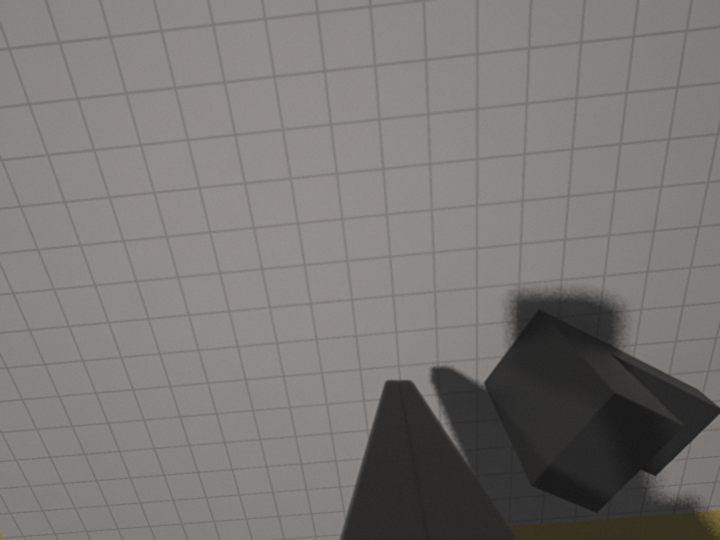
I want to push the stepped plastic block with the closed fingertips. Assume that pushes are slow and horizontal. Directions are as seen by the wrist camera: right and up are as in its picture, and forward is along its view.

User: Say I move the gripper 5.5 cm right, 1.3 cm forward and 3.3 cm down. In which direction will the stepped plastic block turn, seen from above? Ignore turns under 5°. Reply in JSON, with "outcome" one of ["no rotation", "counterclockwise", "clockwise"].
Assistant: {"outcome": "counterclockwise"}

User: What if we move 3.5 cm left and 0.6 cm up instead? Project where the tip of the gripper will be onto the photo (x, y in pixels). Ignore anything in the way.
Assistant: (269, 364)

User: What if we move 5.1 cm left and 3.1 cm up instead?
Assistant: (212, 273)

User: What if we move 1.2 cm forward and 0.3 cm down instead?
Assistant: (394, 384)

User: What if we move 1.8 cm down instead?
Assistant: (398, 451)

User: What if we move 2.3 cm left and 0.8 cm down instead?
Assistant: (314, 417)

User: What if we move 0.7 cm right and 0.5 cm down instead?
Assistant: (423, 405)
